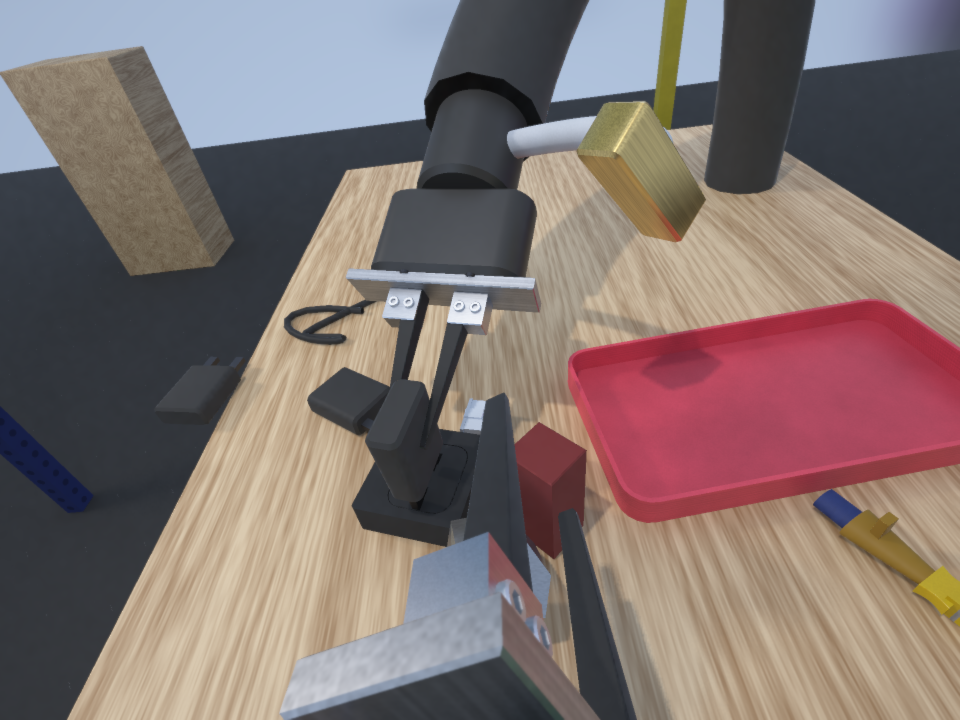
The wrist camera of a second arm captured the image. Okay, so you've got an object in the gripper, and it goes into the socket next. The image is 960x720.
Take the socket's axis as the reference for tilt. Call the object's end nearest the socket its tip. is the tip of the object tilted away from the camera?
yes
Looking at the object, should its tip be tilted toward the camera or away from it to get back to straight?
toward
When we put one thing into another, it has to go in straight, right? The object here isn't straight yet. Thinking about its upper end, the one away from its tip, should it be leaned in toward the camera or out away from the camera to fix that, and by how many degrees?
Out away from the camera, 5 degrees.
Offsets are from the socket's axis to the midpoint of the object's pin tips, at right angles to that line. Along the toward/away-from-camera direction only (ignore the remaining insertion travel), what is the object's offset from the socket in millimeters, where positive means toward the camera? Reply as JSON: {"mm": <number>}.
{"mm": 6.8}
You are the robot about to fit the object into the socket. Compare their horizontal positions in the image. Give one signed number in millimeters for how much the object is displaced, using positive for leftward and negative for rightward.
+2.9 mm
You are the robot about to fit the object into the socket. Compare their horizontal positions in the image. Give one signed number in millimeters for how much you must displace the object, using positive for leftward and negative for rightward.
-2.9 mm
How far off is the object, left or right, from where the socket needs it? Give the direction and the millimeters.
2.9 mm left
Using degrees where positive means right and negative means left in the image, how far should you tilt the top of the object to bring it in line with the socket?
3°
